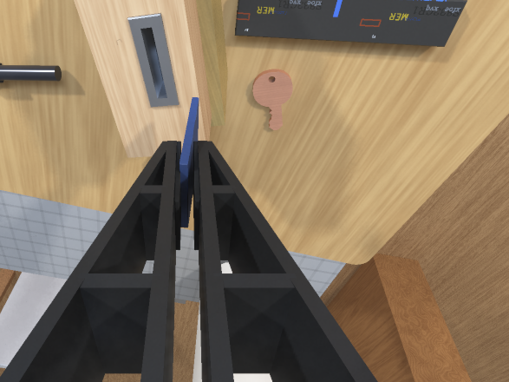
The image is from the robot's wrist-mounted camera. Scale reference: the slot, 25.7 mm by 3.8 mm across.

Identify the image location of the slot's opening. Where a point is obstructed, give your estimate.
(154, 65)
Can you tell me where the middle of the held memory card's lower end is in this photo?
(195, 129)
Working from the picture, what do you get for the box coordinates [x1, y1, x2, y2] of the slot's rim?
[140, 27, 167, 98]
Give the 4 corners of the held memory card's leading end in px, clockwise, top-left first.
(192, 96), (199, 97), (197, 157), (191, 157)
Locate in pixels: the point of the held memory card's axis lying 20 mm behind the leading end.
(188, 168)
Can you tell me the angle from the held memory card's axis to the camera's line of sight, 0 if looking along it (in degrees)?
35
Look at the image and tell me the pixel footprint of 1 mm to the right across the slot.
2.9
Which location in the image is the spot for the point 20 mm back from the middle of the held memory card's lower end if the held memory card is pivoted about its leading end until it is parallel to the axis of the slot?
(188, 168)
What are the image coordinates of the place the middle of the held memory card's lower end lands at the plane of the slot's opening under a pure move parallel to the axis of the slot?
(199, 102)
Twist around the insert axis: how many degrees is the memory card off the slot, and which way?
9°, clockwise
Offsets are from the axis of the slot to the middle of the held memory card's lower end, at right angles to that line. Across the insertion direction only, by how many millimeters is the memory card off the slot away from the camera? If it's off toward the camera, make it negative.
+9.4 mm
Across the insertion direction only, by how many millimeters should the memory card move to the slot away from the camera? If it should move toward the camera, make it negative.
-9.4 mm
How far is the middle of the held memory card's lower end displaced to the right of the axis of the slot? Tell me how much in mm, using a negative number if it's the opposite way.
+18.6
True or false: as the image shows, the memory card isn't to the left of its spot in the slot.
True
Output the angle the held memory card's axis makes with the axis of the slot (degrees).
0
